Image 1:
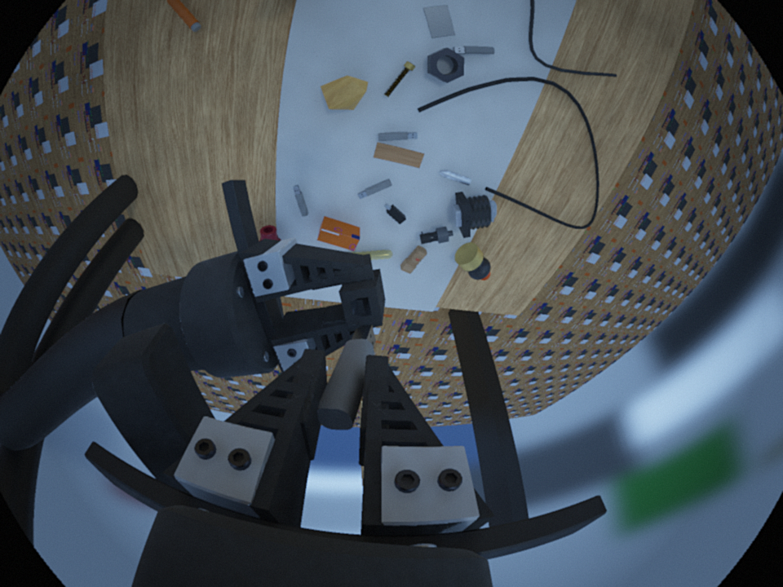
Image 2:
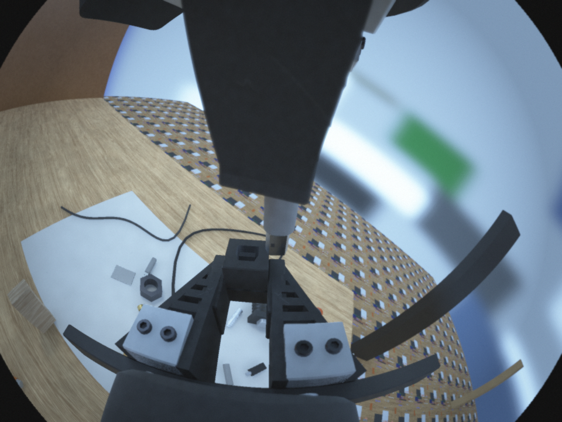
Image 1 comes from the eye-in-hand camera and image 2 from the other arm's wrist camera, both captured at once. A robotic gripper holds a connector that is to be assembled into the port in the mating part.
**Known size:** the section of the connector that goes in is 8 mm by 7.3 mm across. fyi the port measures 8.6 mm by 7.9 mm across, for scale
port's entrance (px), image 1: (360, 307)
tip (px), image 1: (365, 333)
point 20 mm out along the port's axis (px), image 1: (353, 332)
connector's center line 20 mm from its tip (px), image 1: (355, 361)
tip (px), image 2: (276, 248)
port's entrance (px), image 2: (247, 253)
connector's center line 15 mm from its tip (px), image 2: (279, 217)
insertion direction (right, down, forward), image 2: [-0.08, 0.83, 0.55]
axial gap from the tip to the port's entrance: 3.0 mm
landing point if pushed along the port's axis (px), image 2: (275, 253)
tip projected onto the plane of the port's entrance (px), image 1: (366, 329)
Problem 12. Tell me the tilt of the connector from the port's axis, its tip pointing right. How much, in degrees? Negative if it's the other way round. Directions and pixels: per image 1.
+4
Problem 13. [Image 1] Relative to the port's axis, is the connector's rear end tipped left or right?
left
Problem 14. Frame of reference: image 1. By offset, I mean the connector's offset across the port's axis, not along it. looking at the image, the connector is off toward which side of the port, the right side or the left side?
the right side
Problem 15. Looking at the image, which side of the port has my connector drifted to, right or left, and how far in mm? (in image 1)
Right, 4.8 mm
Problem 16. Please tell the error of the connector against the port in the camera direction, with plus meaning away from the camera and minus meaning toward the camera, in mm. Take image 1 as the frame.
+9.8 mm
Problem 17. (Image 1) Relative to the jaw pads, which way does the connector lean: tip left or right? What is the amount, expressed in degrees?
8 degrees right
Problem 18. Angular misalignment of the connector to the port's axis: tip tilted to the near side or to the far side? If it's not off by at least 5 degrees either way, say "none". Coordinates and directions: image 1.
none
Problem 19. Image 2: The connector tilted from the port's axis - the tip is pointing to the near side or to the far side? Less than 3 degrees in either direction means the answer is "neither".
far side
